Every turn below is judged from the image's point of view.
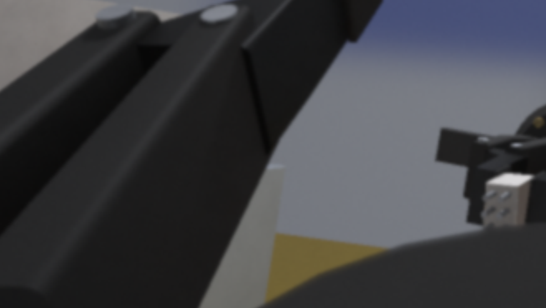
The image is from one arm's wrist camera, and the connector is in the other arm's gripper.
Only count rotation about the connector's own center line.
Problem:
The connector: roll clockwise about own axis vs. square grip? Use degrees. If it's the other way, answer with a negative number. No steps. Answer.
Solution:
-5
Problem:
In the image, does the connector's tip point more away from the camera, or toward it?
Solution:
toward
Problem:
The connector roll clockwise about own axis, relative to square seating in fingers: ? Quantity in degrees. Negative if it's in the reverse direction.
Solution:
-5
